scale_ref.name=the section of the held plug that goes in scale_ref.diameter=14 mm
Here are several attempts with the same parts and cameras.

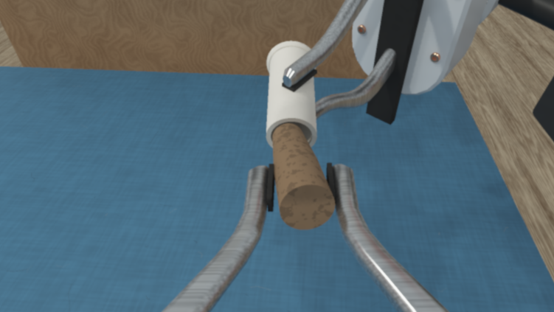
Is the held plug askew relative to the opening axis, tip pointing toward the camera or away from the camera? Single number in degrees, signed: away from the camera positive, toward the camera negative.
18.6

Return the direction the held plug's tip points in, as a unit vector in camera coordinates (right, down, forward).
[-0.14, -0.54, 0.83]

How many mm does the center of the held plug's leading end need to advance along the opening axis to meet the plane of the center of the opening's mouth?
2 mm

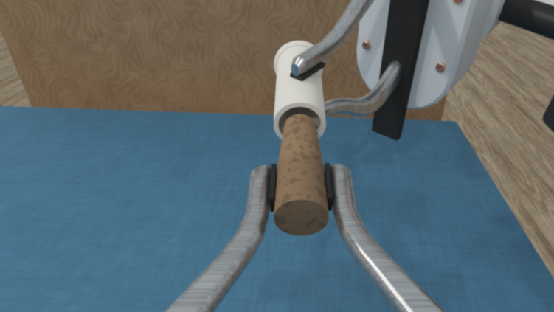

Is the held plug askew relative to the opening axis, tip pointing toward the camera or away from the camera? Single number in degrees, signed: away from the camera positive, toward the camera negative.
0.0

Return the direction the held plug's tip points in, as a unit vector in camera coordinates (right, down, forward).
[0.00, -0.69, 0.72]

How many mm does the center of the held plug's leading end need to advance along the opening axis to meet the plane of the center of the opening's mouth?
1 mm

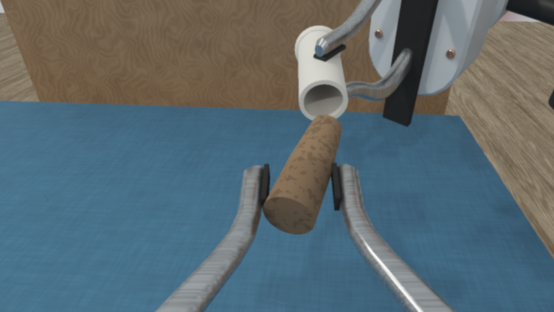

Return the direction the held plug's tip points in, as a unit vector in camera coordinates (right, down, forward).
[0.30, -0.67, 0.68]

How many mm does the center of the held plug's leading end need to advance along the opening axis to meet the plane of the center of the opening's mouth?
16 mm

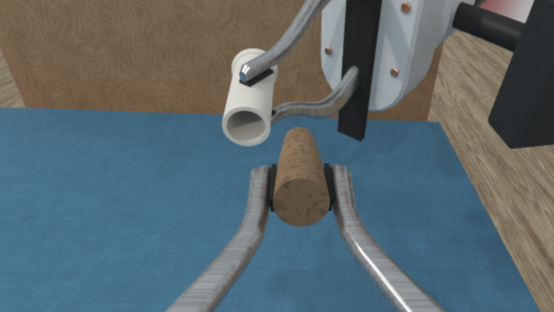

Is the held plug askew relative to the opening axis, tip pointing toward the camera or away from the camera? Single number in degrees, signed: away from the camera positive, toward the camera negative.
15.3

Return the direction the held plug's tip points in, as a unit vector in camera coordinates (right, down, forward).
[0.00, -0.48, 0.88]

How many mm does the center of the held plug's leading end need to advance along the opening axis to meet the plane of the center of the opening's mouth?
11 mm

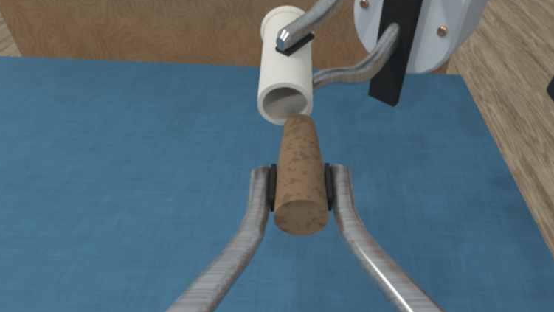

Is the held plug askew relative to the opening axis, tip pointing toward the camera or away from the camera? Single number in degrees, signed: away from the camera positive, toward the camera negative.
7.9

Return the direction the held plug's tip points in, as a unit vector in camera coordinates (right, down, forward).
[0.00, -0.69, 0.72]

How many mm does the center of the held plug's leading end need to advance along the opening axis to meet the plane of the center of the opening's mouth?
1 mm

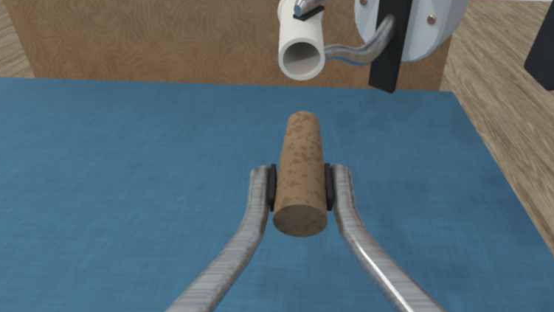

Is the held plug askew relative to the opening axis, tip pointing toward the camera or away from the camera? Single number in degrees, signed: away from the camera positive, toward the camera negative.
-1.2

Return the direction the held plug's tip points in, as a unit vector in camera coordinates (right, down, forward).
[0.03, -0.74, 0.67]

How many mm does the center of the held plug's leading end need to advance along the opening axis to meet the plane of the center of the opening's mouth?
33 mm

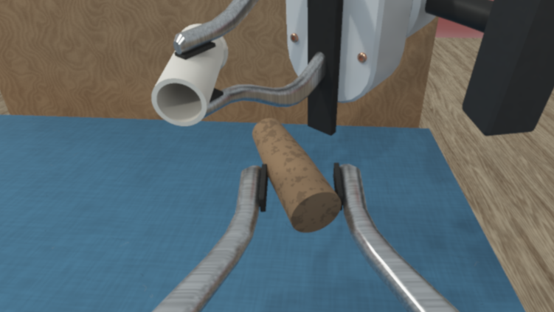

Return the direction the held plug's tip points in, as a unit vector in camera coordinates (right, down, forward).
[-0.37, -0.62, 0.69]

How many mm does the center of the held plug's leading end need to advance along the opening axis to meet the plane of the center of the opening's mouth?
4 mm

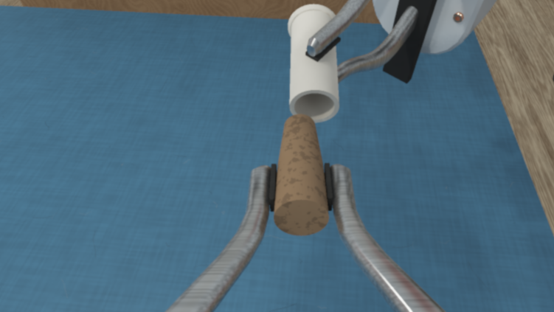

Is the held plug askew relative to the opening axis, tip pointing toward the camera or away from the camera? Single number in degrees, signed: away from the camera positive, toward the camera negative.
16.4

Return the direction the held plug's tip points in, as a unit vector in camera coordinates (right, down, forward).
[0.00, -0.69, 0.72]

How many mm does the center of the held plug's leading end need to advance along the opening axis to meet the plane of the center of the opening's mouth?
12 mm
